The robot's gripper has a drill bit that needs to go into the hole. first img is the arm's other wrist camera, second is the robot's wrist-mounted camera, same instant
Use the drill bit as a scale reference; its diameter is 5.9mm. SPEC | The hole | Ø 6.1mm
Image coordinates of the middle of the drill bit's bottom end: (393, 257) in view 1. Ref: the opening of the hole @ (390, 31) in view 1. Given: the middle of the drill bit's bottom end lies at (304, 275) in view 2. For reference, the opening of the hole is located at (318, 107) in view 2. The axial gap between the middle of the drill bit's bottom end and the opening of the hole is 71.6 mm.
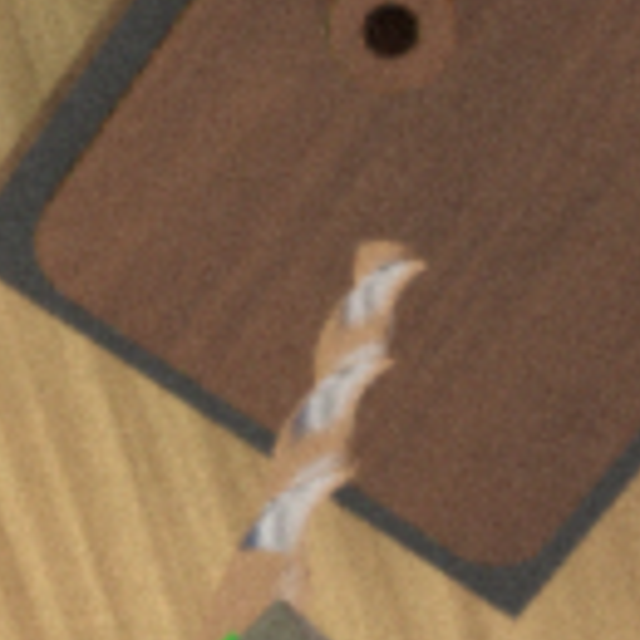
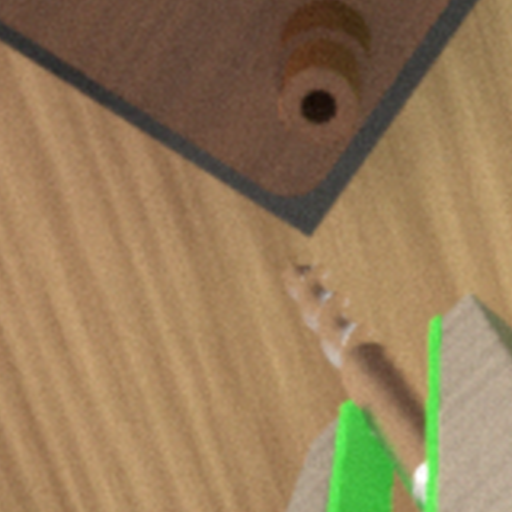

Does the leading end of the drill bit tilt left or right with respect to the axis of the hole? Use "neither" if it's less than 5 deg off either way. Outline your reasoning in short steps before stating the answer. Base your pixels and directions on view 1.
Leading end at (393, 257)
30 mm back along its center line: (312, 467)
If it were straight, that would be at (398, 408)
The difference has a component of 83.7 px left
At about 14.61 px/mm, that's 83.7 / 14.61 = 5.7 mm
Its rear end leans asin(5.7 / 30) = 11° that way, so its leading end points right
=> right

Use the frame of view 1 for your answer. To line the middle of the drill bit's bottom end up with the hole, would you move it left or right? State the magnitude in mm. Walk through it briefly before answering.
Leading end at (393, 257), hole at (390, 31)
Gap along the axis ≈ 71.6 mm
Pushed straight in, it lands at (385, 26)
Its miss has a component of 5.0 px left
Scale that way ≈ 9.39 px/mm
Offset = 5.0 / 9.39 = 0.5 mm
=> right, 0.5 mm

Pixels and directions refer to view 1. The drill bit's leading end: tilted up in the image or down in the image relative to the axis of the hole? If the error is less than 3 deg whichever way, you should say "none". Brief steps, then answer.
Leading end at (393, 257)
30 mm back along its center line: (312, 467)
If it were straight, that would be at (398, 408)
The difference has a component of 68.8 px down in the image
At about 13.36 px/mm, that's 68.8 / 13.36 = 5.1 mm
Its rear end leans asin(5.1 / 30) = 10° that way, so its leading end points up in the image
=> up
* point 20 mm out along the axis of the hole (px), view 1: (392, 83)
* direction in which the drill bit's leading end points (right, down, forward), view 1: [0.29, -0.43, 0.85]
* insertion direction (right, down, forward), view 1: [0.10, -0.28, 0.95]
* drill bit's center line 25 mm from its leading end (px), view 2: (337, 324)
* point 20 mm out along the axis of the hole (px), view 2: (314, 144)
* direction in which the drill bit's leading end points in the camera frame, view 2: [-0.18, -0.03, 0.98]
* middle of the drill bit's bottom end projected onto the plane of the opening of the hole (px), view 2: (322, 110)

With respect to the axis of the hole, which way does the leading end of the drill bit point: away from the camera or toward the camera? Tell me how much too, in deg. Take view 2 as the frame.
away, 11 deg

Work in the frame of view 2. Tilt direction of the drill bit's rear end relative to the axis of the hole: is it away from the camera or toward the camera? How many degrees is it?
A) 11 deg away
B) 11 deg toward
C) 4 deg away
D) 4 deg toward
B

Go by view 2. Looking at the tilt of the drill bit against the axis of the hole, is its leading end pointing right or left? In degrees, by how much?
left, 10 deg
